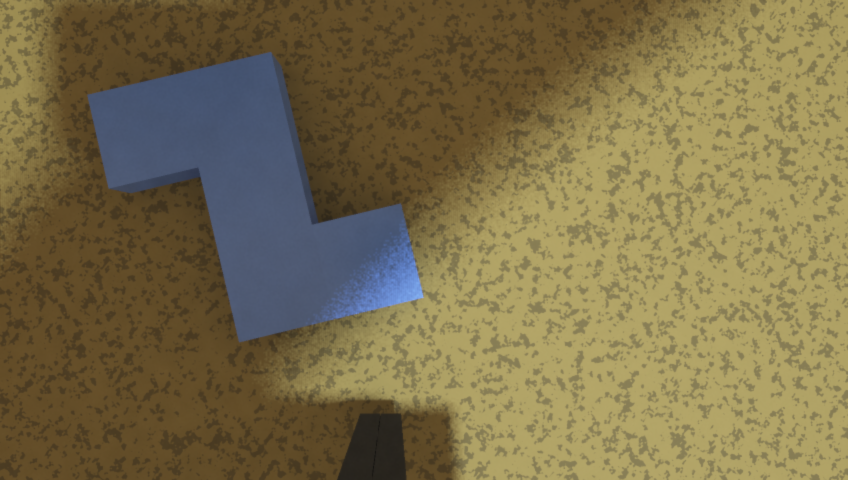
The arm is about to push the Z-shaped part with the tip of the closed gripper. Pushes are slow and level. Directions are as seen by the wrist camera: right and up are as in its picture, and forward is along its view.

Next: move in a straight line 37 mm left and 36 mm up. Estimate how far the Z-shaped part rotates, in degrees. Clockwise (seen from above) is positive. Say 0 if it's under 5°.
15

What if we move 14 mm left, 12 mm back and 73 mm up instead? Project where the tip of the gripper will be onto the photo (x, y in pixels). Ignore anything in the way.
(323, 156)
